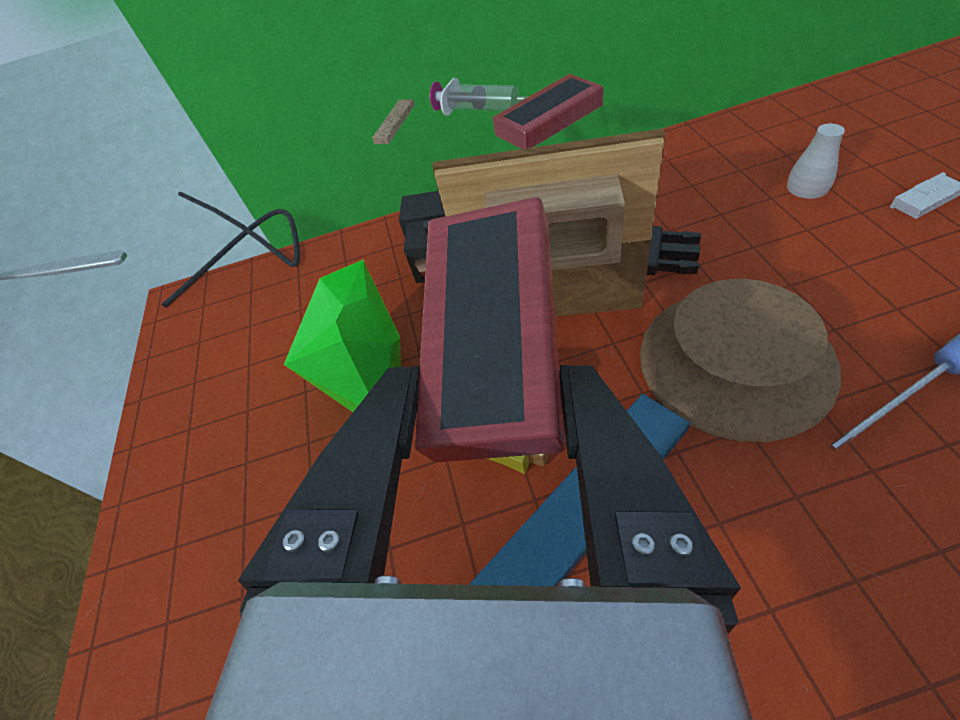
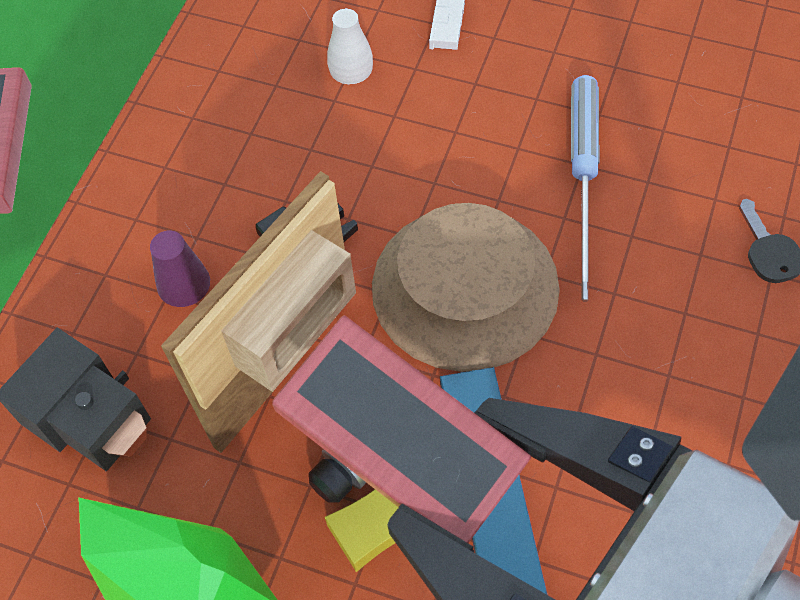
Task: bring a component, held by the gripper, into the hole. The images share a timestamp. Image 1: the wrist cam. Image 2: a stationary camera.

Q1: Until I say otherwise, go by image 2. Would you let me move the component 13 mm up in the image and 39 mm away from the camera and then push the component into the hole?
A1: No. Swing the component's back end 4° up in the image and 10° towards the camera, pivoting on its tip. Roll it 7° clockwise, as seen from its back end. Then make that move, and guide it straight in.
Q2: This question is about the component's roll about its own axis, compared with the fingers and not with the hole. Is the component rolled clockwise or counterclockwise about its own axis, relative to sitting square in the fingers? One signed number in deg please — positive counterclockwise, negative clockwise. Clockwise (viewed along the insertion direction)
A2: +14
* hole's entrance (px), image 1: (555, 242)
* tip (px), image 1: (488, 223)
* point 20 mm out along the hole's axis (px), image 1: (558, 273)
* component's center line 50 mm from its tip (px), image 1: (489, 342)
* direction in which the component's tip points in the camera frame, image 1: [0.00, -0.90, 0.44]
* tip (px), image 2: (308, 362)
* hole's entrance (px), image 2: (311, 323)
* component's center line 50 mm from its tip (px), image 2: (415, 444)
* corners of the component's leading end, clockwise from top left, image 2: (343, 314), (343, 326), (275, 409), (271, 401)
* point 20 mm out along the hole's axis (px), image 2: (349, 348)
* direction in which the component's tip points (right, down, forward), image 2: [-0.79, -0.59, 0.15]
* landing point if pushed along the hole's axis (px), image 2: (261, 330)
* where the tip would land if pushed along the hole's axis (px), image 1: (488, 186)
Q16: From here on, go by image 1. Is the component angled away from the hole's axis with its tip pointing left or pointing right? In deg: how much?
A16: 0°
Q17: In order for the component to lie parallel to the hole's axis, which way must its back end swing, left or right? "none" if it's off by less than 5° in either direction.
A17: none
